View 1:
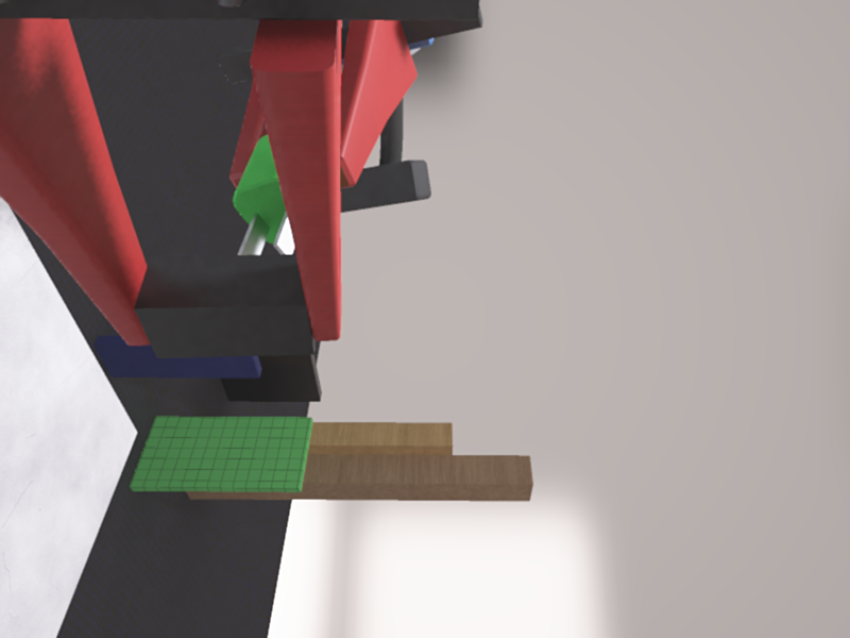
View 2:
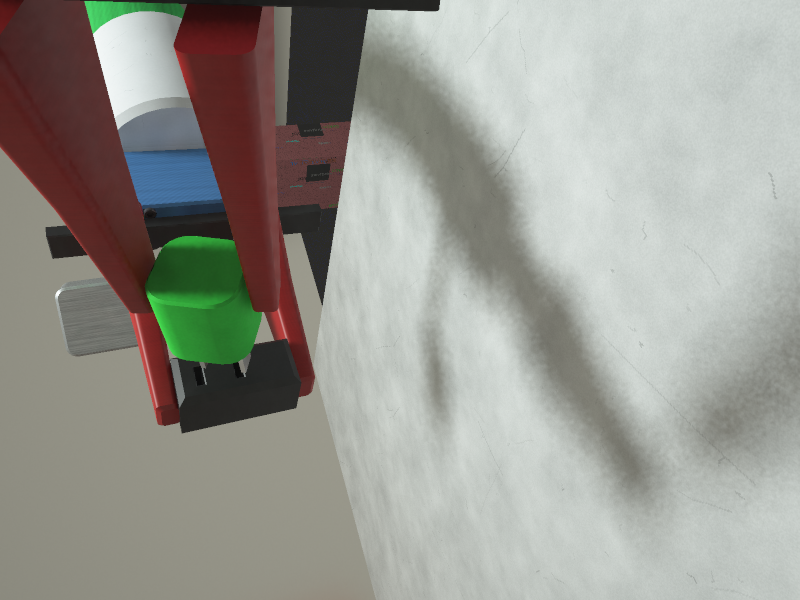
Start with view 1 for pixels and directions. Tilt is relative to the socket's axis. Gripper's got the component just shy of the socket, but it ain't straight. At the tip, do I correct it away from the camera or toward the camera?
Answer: Toward
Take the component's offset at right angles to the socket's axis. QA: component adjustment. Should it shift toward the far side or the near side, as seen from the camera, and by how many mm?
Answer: Near side, 4.4 mm
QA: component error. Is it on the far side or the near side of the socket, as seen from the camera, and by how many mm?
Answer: Far side, 4.4 mm
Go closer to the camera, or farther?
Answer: Closer.
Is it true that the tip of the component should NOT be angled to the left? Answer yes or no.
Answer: yes
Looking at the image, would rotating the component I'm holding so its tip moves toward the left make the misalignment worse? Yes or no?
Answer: Yes
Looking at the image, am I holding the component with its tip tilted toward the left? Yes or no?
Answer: Yes
